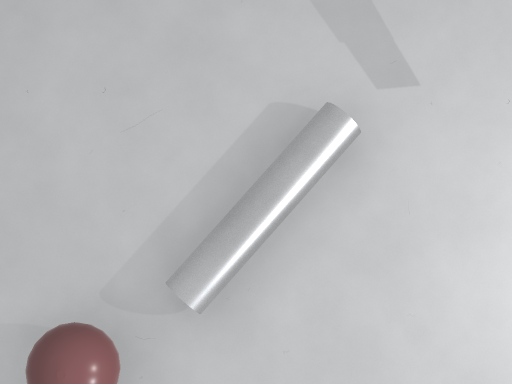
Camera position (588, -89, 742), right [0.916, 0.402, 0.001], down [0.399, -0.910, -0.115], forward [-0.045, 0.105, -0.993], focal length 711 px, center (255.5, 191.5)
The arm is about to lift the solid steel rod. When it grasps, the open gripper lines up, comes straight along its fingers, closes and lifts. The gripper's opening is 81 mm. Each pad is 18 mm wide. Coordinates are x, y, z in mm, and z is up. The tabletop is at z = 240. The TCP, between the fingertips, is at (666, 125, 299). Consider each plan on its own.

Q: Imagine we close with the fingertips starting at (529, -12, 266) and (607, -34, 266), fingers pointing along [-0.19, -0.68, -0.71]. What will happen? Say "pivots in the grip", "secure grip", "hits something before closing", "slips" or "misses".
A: slips

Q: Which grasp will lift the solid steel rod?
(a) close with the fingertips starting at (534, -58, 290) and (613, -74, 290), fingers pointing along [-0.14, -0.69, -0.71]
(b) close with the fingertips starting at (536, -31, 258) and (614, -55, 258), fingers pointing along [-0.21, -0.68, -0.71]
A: (b)

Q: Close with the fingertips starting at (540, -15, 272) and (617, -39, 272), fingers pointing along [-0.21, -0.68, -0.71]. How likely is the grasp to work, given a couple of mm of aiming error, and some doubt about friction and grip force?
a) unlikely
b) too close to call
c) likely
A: a

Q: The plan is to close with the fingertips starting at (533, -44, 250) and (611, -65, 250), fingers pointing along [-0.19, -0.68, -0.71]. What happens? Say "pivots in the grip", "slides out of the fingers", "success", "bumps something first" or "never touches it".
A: success

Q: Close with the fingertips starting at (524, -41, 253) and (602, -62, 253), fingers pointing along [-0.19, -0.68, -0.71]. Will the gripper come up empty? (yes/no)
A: no

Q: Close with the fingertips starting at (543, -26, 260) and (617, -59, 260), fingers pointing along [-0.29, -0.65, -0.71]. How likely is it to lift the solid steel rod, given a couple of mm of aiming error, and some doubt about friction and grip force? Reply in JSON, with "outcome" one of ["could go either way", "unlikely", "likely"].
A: {"outcome": "could go either way"}

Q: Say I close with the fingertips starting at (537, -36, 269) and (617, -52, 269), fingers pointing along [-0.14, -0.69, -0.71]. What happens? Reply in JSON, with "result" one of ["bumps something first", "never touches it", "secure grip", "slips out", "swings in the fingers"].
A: {"result": "slips out"}

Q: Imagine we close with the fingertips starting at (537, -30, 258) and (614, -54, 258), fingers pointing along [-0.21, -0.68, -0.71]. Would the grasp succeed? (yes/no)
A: yes

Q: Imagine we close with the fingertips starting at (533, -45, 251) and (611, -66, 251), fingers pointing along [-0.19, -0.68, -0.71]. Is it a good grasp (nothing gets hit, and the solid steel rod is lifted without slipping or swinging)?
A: Yes.
